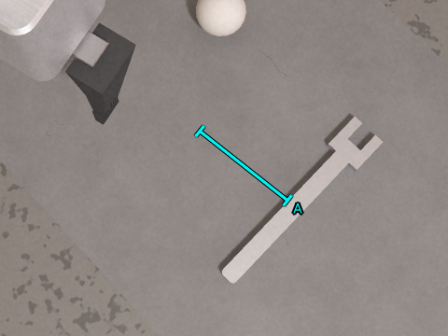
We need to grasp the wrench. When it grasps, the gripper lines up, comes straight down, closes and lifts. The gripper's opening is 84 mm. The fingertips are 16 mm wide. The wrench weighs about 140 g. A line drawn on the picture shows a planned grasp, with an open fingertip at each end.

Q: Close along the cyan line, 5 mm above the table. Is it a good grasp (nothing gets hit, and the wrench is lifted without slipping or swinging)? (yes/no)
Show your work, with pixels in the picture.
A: Open fingertips: (199, 131) and (287, 200)
Way in: a finger hits the wrench at (287, 213).
Answer: no
